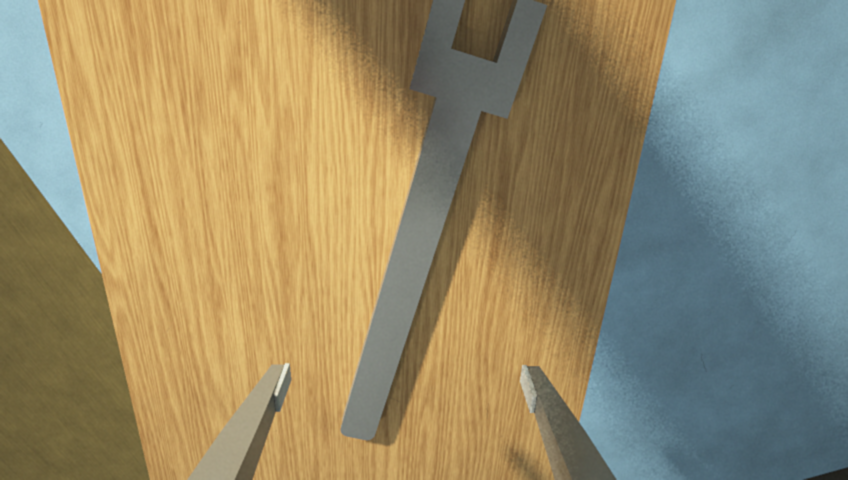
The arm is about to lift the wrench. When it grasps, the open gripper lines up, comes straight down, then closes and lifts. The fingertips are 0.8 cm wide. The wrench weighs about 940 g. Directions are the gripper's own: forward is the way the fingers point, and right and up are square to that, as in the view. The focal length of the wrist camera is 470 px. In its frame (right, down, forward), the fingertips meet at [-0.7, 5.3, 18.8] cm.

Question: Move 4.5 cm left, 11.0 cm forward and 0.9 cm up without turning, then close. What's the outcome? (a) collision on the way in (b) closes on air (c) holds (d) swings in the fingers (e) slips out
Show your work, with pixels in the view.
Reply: Open fingertips: [257, 241] and [410, 243]
Their height above the table: 0.6 cm
Way in: a finger hits the wrench at [410, 254].
Answer: a

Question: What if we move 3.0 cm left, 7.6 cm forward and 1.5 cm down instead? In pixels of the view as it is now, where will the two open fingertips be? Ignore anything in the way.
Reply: [271, 305] and [436, 306]

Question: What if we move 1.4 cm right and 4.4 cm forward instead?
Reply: [340, 312] and [528, 314]

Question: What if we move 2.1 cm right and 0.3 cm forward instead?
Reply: [344, 367] and [570, 369]

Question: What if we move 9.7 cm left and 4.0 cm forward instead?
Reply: [103, 315] and [301, 317]
